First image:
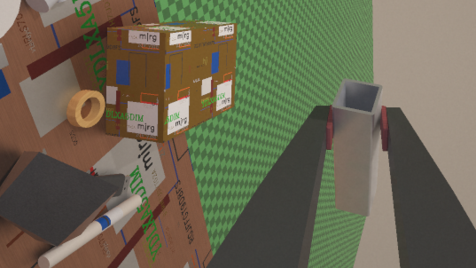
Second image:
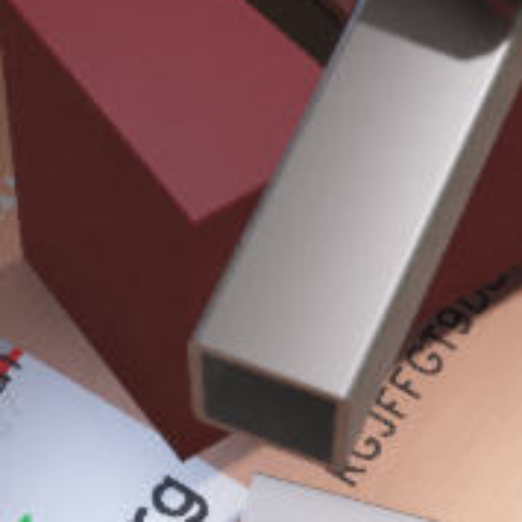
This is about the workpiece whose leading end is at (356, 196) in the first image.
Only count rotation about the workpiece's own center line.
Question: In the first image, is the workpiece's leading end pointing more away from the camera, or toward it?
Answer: away

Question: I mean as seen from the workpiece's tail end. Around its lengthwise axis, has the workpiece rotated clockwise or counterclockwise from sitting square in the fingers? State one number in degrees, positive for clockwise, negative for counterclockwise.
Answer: 14
